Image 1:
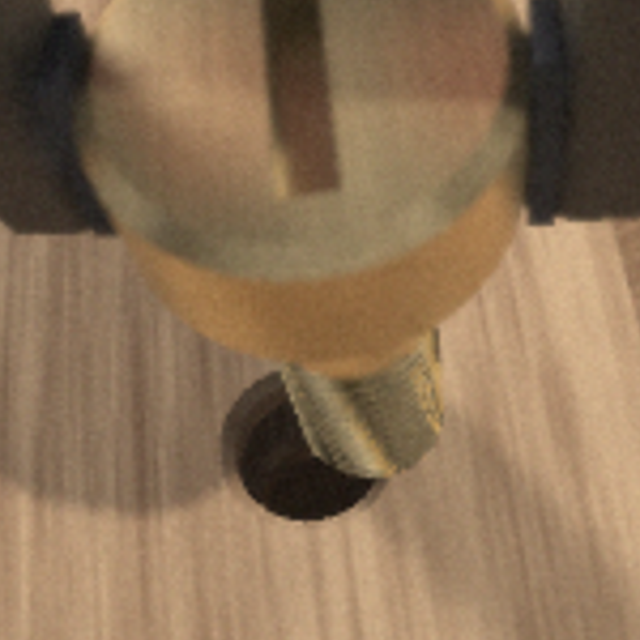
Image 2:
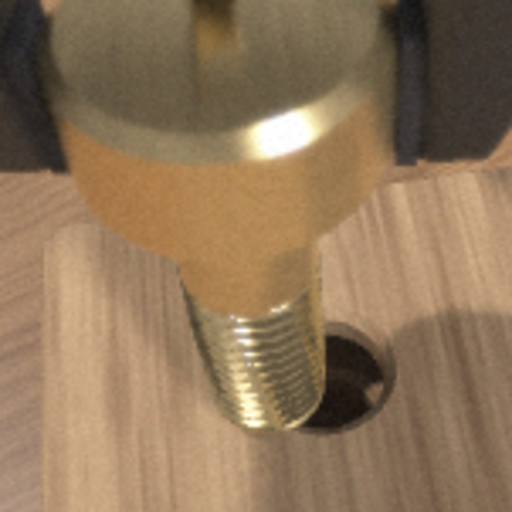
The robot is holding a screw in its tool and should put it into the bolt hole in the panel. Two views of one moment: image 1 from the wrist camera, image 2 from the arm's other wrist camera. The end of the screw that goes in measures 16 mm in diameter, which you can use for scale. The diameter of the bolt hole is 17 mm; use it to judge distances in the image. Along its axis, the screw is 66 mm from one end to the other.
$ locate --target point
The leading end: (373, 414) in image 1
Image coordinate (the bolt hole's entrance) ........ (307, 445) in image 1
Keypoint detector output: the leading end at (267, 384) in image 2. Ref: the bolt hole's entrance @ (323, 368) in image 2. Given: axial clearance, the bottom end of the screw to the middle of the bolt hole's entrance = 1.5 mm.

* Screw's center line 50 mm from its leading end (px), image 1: (321, 183)
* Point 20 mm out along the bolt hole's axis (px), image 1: (282, 372)
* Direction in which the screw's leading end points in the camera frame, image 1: [0.04, 0.55, 0.83]
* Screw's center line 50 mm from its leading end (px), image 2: (230, 138)
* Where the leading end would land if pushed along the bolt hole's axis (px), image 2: (268, 389)
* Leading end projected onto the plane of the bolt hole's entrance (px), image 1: (374, 419)
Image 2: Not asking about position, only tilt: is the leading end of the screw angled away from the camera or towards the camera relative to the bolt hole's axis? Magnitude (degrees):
Towards, 2°
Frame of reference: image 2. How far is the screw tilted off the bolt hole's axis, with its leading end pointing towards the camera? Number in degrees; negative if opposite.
2
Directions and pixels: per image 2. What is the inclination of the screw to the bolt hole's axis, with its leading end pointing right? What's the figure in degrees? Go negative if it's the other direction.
-1
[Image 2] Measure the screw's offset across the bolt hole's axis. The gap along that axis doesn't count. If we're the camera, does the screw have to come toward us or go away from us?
away from us
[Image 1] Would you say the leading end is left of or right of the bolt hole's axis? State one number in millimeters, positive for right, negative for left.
8
